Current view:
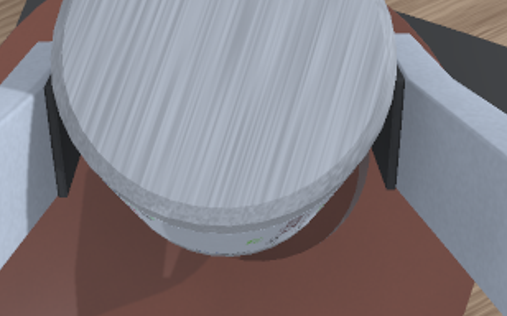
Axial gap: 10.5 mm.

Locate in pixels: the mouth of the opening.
(258, 148)
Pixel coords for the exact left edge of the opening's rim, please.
(145, 148)
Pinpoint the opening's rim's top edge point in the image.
(256, 41)
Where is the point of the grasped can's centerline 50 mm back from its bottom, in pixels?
(224, 72)
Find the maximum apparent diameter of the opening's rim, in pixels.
223 px
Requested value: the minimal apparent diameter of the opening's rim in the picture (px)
217 px
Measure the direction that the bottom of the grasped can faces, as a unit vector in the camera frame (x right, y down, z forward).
[0.02, 0.26, 0.97]
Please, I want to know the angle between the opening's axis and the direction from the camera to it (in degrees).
12 deg
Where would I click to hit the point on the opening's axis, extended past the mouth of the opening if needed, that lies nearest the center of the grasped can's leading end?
(260, 138)
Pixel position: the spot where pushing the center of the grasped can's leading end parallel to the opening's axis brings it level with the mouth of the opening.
(227, 154)
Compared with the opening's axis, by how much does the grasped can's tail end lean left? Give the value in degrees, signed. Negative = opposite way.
0
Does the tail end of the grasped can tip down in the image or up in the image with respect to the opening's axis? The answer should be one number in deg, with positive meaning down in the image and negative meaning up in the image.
0
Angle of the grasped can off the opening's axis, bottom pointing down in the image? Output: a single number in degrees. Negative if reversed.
0
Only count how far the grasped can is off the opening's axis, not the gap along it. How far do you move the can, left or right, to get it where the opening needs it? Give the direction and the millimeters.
6.8 mm right
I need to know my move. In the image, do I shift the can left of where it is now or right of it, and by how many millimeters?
Right of it, 6.8 mm
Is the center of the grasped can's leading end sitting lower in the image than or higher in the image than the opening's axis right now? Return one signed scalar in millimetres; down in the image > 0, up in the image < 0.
1.3
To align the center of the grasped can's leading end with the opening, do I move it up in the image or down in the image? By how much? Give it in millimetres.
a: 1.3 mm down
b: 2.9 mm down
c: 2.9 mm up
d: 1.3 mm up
d
